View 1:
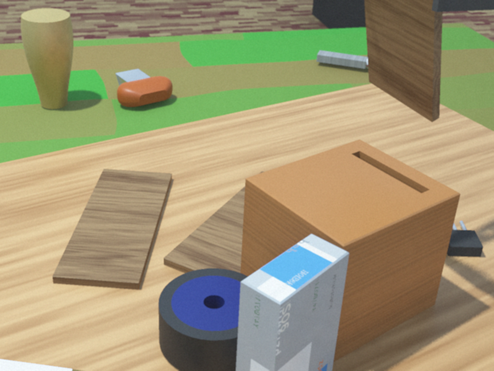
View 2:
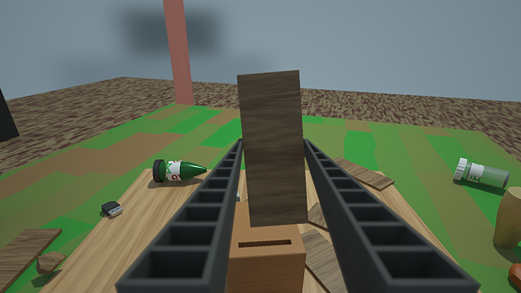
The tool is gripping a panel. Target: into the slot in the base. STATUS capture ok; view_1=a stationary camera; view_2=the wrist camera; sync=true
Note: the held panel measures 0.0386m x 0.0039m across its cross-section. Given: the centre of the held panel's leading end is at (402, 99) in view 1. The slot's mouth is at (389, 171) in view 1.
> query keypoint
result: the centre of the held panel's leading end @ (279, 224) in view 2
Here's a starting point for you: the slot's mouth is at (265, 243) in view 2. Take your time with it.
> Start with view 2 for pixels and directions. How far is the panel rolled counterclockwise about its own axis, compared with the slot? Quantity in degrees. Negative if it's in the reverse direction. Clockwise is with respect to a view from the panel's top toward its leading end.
-5

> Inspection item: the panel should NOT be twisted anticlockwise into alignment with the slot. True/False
False

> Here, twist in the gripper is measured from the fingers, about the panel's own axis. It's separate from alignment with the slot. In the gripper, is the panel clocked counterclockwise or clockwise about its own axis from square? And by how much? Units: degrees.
clockwise, 1 deg

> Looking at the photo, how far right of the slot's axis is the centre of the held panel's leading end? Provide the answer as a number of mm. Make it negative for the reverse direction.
9.6

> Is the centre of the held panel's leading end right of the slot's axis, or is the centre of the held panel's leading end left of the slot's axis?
right

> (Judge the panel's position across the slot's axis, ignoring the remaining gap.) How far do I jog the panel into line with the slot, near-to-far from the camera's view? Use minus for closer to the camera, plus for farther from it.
+9.9 mm

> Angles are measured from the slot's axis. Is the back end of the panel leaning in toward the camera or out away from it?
away

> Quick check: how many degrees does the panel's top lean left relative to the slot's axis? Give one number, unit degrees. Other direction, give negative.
6
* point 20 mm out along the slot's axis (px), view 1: (396, 128)
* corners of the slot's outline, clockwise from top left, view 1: (351, 153), (359, 150), (429, 189), (421, 193)
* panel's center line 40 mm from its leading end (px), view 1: (401, 16)
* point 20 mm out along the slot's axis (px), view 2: (265, 222)
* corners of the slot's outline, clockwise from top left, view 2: (238, 242), (290, 239), (292, 244), (238, 247)
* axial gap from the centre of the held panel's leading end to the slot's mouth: 27.2 mm
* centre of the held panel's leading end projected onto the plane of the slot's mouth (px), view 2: (277, 254)
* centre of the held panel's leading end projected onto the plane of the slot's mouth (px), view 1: (392, 156)
